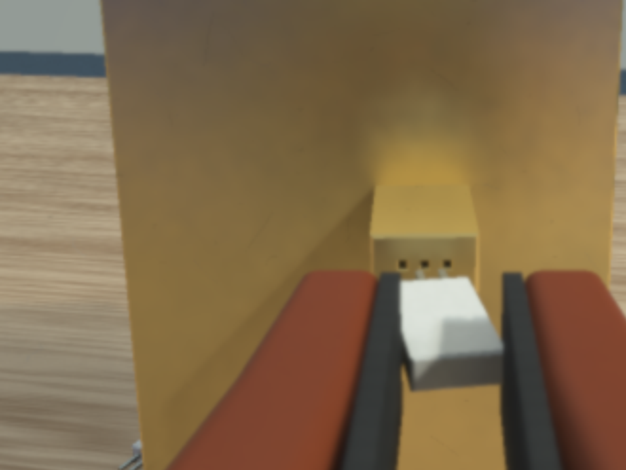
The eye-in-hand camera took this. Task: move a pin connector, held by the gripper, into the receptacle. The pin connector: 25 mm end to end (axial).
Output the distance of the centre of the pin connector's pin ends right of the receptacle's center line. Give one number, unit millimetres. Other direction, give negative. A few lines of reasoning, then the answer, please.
Tip at [418, 273], receptacle at [424, 265]
Gap along the axis ≈ 2.8 mm
Pushed straight in, it lands at [418, 265]
Its miss has a component of 6.4 px left
Scale that way ≈ 8.7 px/mm
Offset = 6.4 / 8.7 = 0.7 mm
So: -0.7
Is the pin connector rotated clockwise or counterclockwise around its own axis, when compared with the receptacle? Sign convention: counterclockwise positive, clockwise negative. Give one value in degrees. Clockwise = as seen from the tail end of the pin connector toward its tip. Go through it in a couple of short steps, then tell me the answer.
Across its tip, its midline runs from [392, 275] to [444, 272]
Matched to the receptacle, that would run from [392, 275] to [444, 272]
So it's rolled about 0°
So: 0
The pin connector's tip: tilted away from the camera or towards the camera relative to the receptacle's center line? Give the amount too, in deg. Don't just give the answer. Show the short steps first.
Tip at [418, 273]
20 mm back along its center line: [449, 350]
If it were straight, that would be at [421, 348]
The difference has a component of 4.1 px away from the camera
At about 9.81 px/mm, that's 4.1 / 9.81 = 0.4 mm
Its tail end leans asin(0.4 / 20) = 1° that way, so its tip points towards the camera
So: 1° towards
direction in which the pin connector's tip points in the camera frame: [-0.18, -0.29, 0.94]
